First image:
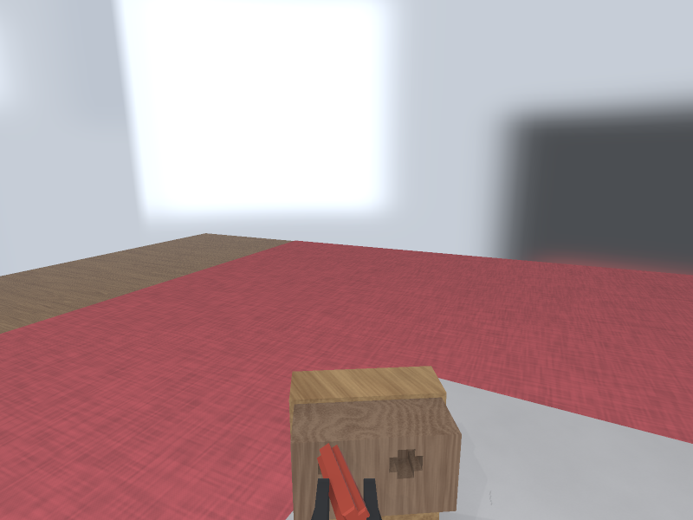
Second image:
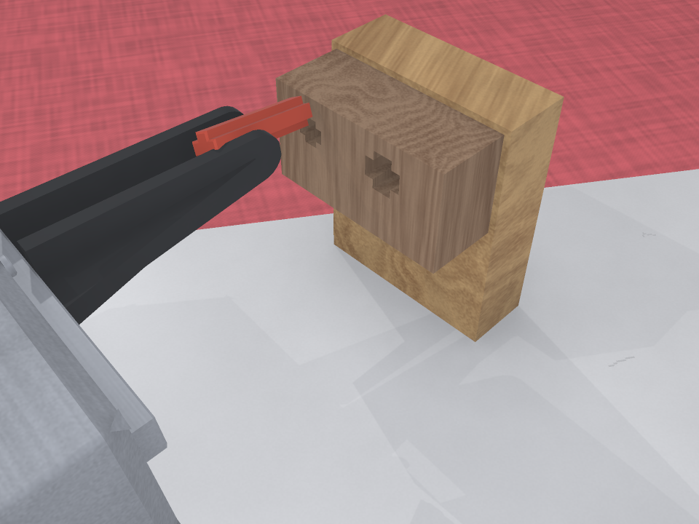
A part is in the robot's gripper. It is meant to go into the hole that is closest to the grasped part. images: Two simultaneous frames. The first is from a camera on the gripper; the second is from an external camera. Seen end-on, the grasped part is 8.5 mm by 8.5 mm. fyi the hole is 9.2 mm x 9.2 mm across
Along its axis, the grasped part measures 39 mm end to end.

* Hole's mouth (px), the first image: x=330, y=468
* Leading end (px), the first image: x=329, y=455
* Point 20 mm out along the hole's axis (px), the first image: x=332, y=513
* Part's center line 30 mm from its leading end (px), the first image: x=348, y=504
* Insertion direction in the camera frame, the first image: [-0.07, -0.23, 0.97]
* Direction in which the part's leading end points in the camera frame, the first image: [-0.23, 0.00, 0.97]
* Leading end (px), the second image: x=300, y=111
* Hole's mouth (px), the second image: x=310, y=131
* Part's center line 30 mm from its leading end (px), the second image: x=228, y=139
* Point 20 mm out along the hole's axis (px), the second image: x=257, y=160
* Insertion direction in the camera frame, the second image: [0.71, -0.48, 0.51]
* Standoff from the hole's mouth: 3 mm
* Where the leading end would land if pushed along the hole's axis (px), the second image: x=308, y=106
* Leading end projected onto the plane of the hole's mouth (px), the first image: x=329, y=449

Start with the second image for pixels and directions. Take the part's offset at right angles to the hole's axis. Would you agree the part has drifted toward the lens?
Yes

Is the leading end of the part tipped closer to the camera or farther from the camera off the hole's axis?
Farther

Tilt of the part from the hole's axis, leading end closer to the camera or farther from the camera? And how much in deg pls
Farther, 16 degrees

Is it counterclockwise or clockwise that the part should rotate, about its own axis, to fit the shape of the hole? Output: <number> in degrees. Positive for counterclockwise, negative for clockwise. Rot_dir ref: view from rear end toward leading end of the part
-27

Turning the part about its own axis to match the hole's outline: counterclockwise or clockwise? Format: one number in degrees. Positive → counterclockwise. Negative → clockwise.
-27

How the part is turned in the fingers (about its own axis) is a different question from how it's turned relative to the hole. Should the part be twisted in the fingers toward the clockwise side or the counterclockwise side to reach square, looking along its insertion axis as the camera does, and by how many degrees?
the clockwise side, 29 degrees

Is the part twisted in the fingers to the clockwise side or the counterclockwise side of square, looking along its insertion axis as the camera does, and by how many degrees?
the counterclockwise side, 29 degrees

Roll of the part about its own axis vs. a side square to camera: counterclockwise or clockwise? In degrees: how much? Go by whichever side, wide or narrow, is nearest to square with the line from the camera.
Clockwise, 10 degrees

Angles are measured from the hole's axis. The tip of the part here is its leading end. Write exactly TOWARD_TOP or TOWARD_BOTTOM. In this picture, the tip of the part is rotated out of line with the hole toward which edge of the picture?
TOWARD_BOTTOM

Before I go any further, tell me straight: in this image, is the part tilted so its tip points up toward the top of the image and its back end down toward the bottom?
No
